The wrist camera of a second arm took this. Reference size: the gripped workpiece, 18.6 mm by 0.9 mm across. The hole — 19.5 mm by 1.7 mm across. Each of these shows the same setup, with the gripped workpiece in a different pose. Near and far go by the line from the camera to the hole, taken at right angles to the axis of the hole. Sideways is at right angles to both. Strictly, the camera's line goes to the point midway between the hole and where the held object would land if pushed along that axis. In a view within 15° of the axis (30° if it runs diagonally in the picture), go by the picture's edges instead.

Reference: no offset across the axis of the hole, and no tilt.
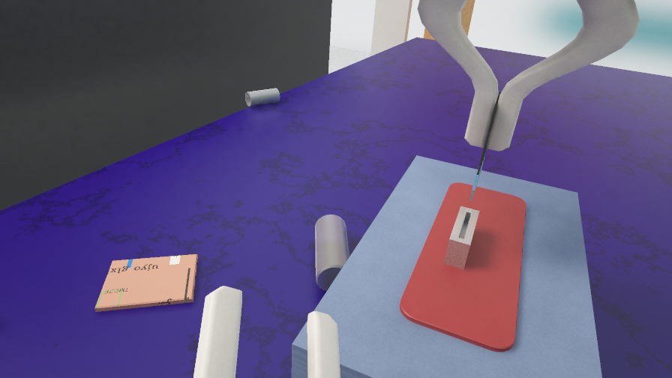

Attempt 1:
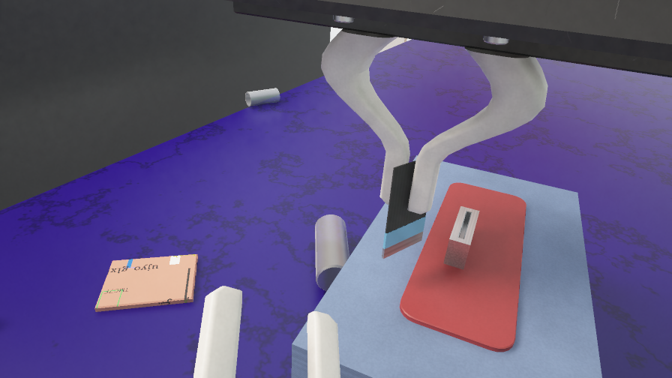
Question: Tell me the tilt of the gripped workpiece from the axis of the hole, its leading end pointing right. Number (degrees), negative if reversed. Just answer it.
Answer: 1.1

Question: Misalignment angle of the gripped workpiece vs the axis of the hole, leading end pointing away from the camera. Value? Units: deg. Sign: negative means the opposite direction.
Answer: -1.3
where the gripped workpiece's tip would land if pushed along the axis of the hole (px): (402, 249)
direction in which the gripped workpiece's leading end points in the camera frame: [-0.05, 0.88, 0.48]
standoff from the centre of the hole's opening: 0 mm

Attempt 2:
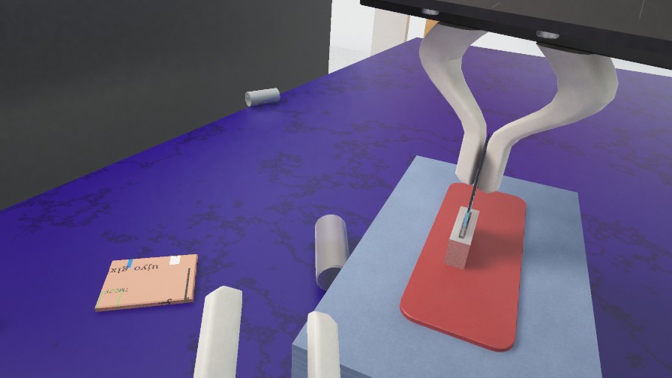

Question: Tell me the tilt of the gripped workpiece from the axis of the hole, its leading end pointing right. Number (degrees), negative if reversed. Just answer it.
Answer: 0.0

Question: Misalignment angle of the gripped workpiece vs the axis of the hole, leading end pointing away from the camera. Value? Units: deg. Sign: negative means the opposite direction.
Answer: 0.0
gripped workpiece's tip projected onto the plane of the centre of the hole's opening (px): (465, 223)
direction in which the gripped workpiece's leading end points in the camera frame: [-0.06, 0.86, 0.50]
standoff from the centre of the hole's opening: 0 mm

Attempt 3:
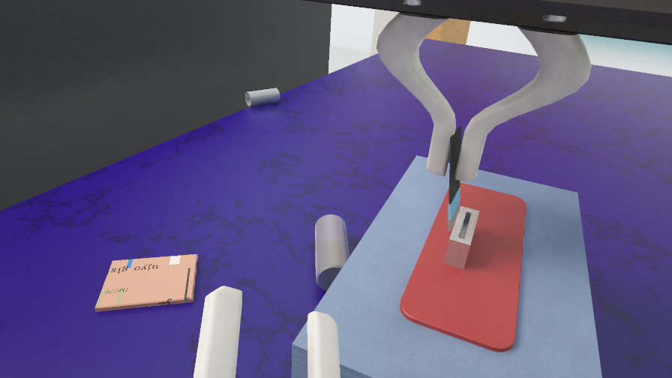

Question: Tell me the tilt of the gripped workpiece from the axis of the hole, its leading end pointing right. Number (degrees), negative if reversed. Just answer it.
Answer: 10.9

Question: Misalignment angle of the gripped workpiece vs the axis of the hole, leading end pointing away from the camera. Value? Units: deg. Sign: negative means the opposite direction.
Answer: -6.6
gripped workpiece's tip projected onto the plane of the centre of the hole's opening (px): (451, 228)
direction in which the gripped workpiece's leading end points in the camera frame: [0.07, 0.94, 0.34]
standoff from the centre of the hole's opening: 4 mm

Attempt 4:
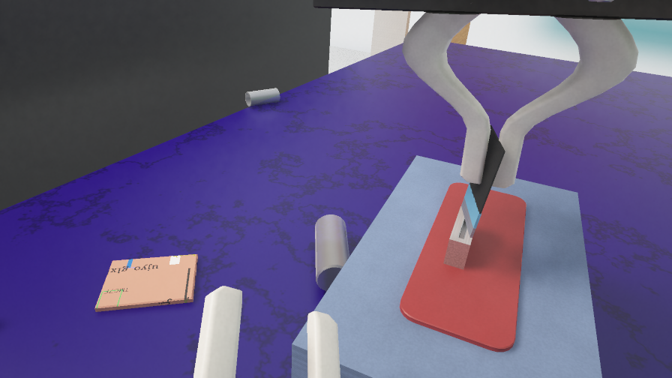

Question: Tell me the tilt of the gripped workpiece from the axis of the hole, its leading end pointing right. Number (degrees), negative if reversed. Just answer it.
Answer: -4.5

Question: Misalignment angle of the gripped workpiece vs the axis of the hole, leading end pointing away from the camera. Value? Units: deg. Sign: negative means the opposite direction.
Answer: 1.6
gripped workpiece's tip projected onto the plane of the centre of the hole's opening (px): (462, 236)
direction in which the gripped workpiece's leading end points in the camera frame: [-0.12, 0.83, 0.55]
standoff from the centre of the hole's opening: 7 mm
